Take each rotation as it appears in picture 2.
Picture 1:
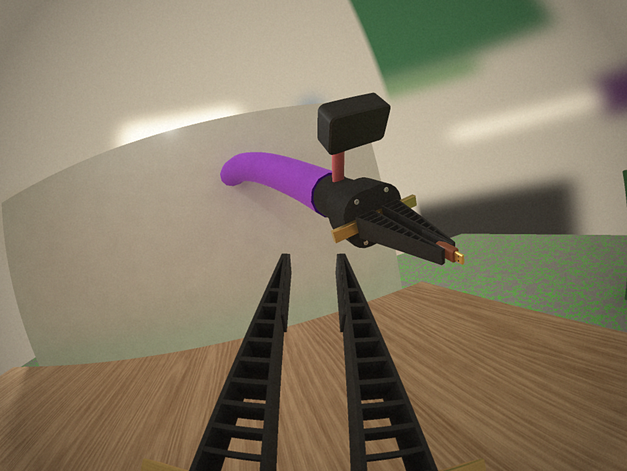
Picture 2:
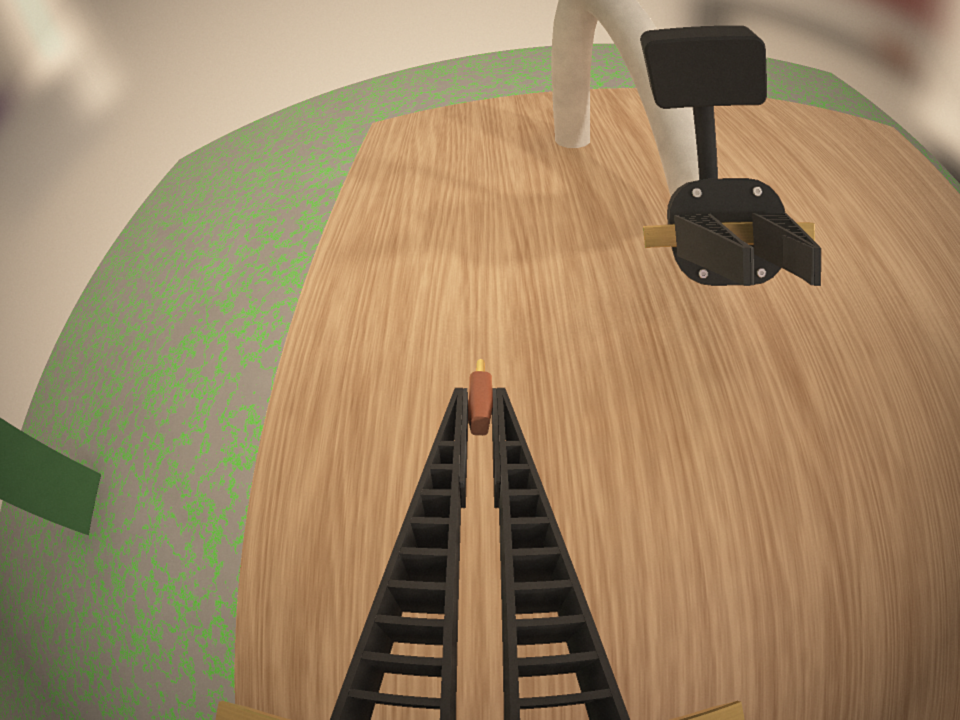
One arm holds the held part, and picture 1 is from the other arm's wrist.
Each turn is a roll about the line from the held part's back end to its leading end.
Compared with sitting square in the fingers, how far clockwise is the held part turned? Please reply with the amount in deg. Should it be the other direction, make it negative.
5

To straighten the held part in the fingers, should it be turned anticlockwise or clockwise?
anticlockwise

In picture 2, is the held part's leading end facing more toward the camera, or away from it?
away
